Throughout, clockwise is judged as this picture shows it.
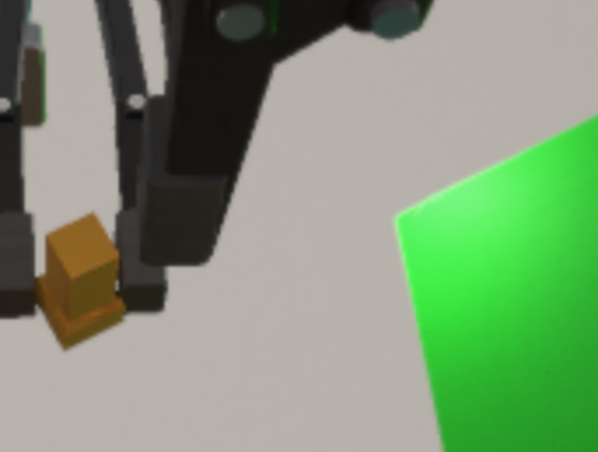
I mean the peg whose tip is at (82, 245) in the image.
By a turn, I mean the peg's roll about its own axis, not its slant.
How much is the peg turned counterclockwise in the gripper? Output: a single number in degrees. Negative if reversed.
25
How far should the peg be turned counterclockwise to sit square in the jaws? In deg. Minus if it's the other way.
-25
